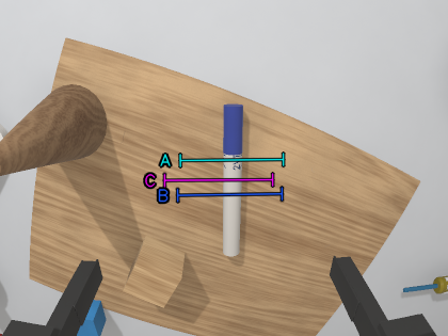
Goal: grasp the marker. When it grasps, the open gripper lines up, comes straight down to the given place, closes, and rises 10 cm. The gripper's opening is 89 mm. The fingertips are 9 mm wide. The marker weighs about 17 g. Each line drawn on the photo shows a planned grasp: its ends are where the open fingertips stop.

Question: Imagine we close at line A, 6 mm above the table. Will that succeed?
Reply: Yes.
